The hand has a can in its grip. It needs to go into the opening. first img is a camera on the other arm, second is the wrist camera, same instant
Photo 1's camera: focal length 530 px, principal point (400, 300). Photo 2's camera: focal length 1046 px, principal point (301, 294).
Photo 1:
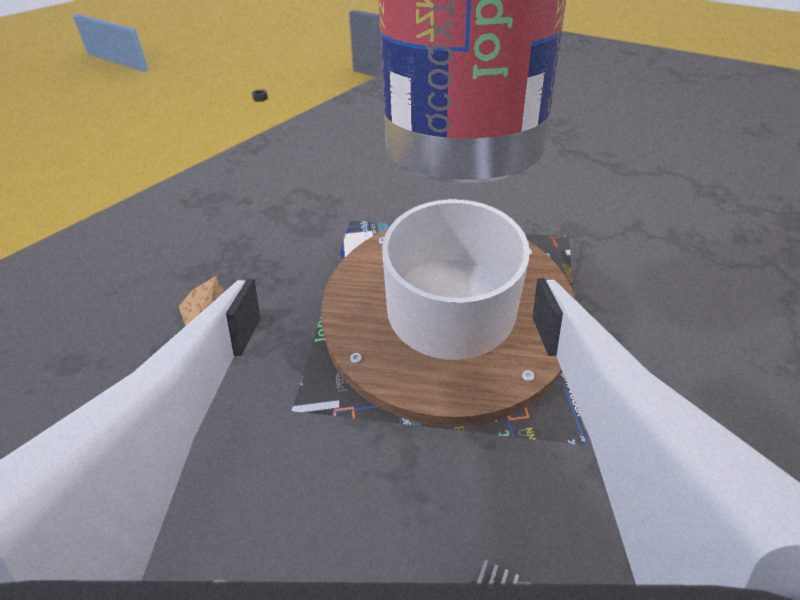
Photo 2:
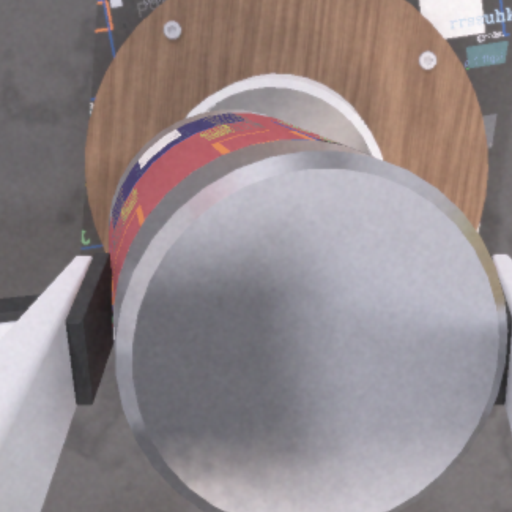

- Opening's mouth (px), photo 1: (455, 246)
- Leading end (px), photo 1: (464, 150)
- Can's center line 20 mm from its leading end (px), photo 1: (466, 89)
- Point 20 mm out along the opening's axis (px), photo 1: (457, 209)
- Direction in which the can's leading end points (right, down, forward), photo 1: [0.03, 0.78, 0.62]
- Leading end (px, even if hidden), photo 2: (230, 231)
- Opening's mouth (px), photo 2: (272, 196)
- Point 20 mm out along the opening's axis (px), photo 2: (269, 207)
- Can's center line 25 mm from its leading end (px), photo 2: (245, 252)
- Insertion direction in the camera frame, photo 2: [0.01, -0.23, 0.97]
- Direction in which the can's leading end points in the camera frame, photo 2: [-0.19, -0.22, 0.96]
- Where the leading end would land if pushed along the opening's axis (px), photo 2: (245, 197)
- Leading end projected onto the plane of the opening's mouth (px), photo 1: (456, 258)

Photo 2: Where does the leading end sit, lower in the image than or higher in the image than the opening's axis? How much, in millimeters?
0 mm

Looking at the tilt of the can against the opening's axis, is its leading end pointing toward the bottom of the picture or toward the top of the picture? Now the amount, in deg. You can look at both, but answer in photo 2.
0°

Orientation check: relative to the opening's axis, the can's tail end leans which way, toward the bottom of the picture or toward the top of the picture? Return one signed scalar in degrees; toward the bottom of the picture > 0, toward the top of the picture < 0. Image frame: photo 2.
0

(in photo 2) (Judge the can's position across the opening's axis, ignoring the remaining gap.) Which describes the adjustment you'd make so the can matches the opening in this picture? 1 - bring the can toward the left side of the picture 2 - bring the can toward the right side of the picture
2

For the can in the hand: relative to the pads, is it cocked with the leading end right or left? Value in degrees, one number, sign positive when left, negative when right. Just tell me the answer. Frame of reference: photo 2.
+12

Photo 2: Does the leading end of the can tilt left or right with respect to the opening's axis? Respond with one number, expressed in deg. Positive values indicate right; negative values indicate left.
-11

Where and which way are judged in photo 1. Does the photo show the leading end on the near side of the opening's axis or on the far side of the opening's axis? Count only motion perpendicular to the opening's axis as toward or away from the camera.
Near side

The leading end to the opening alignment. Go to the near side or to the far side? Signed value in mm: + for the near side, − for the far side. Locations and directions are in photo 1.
-7
